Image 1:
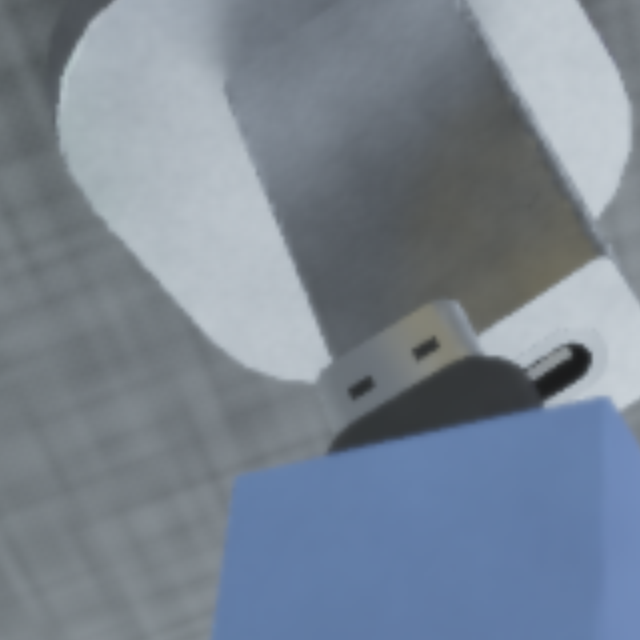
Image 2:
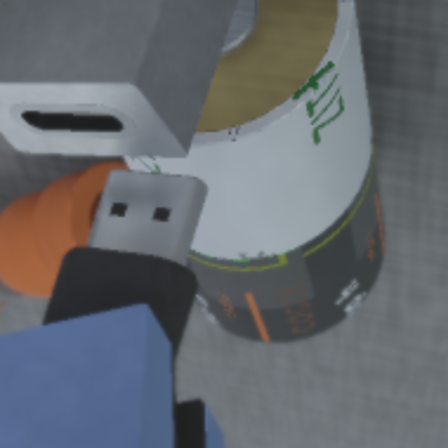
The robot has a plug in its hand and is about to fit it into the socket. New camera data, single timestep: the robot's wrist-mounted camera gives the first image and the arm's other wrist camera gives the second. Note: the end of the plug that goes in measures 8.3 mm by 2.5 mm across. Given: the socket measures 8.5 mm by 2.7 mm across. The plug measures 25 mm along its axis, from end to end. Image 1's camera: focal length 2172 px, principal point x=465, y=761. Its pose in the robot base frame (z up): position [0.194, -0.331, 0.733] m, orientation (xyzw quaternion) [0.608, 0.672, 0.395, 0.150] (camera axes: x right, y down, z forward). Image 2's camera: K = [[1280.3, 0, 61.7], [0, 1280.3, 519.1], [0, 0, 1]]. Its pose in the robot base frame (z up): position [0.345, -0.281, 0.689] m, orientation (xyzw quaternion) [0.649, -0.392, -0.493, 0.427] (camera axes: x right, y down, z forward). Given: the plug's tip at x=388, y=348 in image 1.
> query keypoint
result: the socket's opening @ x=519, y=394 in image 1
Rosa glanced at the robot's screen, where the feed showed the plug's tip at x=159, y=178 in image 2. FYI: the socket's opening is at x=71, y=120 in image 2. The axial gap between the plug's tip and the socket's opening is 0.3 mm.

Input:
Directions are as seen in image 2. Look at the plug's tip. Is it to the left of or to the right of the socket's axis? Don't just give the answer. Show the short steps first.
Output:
Leading end at x=159, y=178, socket at x=71, y=120
Gap along the axis ≈ 0.3 mm
Pushed straight in, it lands at x=160, y=175
Its miss has a component of 101.0 px to the right
Scale that way ≈ 13.53 px/mm
Offset = 101.0 / 13.53 = 7.5 mm
=> right

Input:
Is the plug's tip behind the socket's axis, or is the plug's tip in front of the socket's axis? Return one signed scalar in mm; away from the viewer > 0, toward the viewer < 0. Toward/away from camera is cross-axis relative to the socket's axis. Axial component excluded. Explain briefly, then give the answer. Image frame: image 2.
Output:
Image 2: leading end at x=159, y=178, socket at x=71, y=120
Image 1: leading end at x=388, y=348, socket at x=519, y=394
Let g be the gap along the axis, d the offset away from image 2's camera, and s the offset to the right in image 2
s ≈ 7.5 mm
In image 2 it looks 1.7 mm out along the axis: 0.91 g + 0.42 d - 0.02 s = 1.7
In image 1 it looks -4.9 mm out along the axis: 0.67 g - 0.66 d - 0.34 s = -4.9
Solving: g = 0.3 mm, d = 3.8 mm
=> +3.8

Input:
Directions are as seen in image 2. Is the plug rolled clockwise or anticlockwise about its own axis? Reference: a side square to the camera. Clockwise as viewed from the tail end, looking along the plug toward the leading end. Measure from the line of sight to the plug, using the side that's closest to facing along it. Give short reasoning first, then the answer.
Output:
Across its leading end, its midline runs from x=112, y=173 to x=208, y=183
Square to the camera, that would run from x=107, y=162 to x=210, y=194
So it's rolled about 30° anticlockwise
=> anticlockwise

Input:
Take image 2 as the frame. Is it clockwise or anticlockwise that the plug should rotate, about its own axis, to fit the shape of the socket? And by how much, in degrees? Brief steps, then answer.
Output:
Across its leading end, its midline runs from x=112, y=173 to x=208, y=183
Matched to the socket, that would run from x=113, y=175 to x=206, y=181
So it's rolled about 4° clockwise
=> anticlockwise, 4°

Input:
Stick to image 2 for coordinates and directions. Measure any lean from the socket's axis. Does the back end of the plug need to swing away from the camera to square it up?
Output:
No

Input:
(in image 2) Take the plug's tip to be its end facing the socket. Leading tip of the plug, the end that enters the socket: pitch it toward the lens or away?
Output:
Away
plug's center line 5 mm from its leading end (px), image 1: x=414, y=405
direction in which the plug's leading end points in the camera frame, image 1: [-0.27, -0.68, 0.68]
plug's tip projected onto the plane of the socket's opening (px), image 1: x=387, y=345

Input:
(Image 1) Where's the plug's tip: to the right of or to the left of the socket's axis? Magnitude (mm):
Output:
left, 5.1 mm
